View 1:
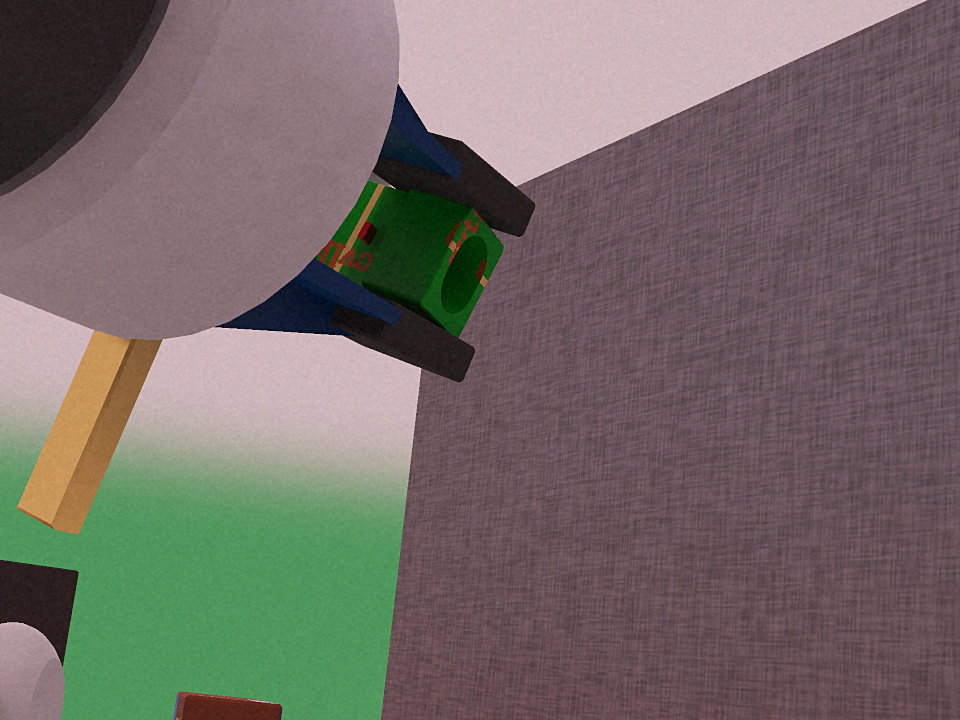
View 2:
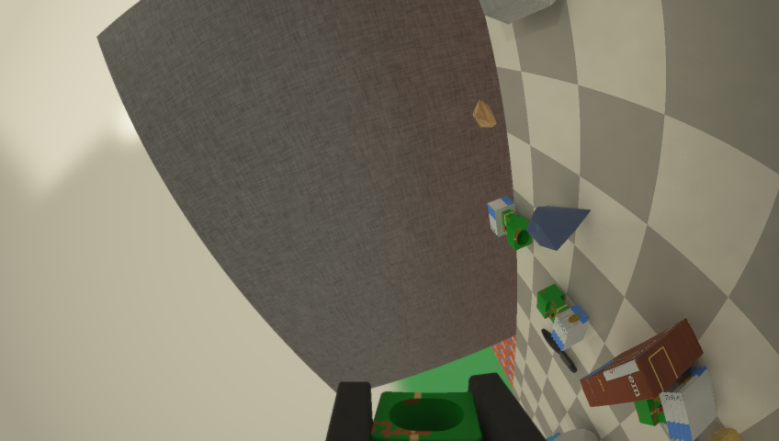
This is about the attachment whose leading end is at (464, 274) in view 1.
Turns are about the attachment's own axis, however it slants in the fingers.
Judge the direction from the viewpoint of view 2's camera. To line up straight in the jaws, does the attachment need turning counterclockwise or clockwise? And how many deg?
Counterclockwise, 8.7°
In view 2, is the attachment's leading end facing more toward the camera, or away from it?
Toward
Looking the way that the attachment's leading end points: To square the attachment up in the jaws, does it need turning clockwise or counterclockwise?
Clockwise
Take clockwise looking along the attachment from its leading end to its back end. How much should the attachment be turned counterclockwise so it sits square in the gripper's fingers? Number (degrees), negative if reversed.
8.7
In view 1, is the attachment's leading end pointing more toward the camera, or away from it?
Toward
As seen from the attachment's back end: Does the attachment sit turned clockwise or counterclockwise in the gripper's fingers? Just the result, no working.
Counterclockwise
